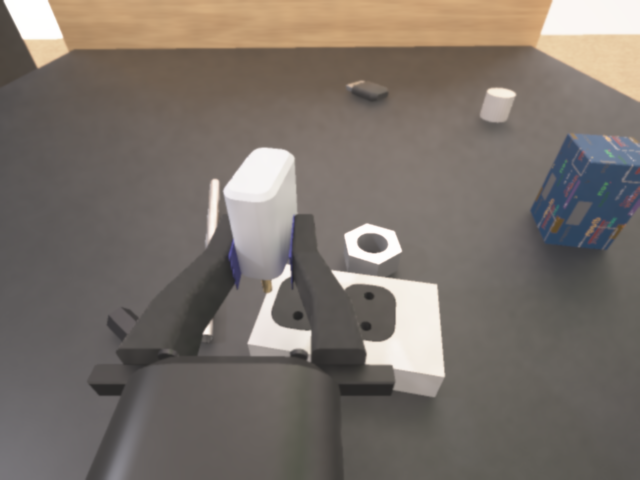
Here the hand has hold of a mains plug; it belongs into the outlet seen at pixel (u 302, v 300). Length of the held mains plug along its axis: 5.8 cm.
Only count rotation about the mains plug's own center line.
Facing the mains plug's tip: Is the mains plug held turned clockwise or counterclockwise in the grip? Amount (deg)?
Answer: 12 degrees counterclockwise
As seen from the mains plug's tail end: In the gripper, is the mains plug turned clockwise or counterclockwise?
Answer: Clockwise
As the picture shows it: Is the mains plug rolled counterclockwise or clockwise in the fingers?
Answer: Clockwise
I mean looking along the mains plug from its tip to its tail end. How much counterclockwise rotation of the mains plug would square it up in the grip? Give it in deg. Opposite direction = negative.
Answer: -12
